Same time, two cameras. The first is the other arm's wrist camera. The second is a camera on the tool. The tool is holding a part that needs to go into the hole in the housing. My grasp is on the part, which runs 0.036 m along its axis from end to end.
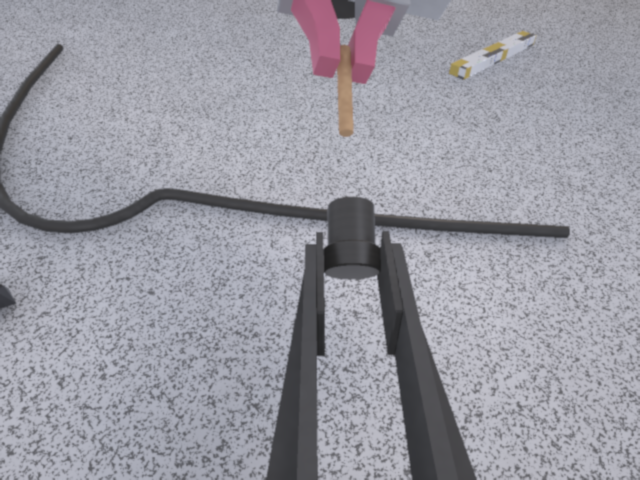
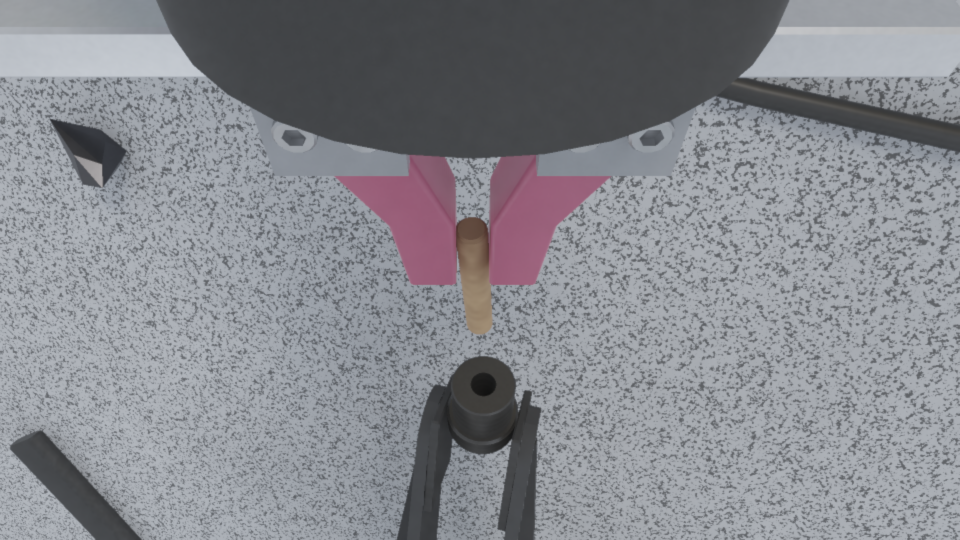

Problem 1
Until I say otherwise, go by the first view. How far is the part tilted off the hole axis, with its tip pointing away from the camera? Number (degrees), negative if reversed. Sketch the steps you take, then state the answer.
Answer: Tip at (346, 134)
30 mm back along its center line: (344, 61)
If it were straight, that would be at (345, 66)
The difference has a component of 5.2 px closer to the camera
At about 1.8 px/mm, that's 5.2 / 1.8 = 2.9 mm
Its back end leans asin(2.9 / 30) = 6° that way, so its tip points farther from the camera
So: 6
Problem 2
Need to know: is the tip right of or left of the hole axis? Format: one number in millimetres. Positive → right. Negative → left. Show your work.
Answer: Tip at (346, 134), hole at (351, 205)
Gap along the axis ≈ 28.4 mm
Pushed straight in, it lands at (347, 205)
Its miss has a component of 3.8 px left
Scale that way ≈ 2.9 px/mm
Offset = 3.8 / 2.9 = 1.3 mm
So: -1.3
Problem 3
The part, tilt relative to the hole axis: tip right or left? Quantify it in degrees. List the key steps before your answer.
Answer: Tip at (346, 134)
30 mm back along its center line: (344, 61)
If it were straight, that would be at (345, 66)
The difference has a component of 1.4 px left
At about 2.61 px/mm, that's 1.4 / 2.61 = 0.5 mm
Its back end leans asin(0.5 / 30) = 1° that way, so its tip points right
So: 1° right
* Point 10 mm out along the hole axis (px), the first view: (350, 179)
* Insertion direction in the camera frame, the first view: [0.00, 0.95, -0.32]
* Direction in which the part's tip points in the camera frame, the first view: [0.02, 0.97, -0.23]
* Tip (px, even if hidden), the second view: (479, 323)
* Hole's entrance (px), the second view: (483, 384)
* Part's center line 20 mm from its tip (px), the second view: (475, 277)
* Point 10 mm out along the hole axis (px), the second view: (484, 366)
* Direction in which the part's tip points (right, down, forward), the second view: [0.05, 0.51, 0.86]
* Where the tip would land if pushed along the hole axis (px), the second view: (478, 382)
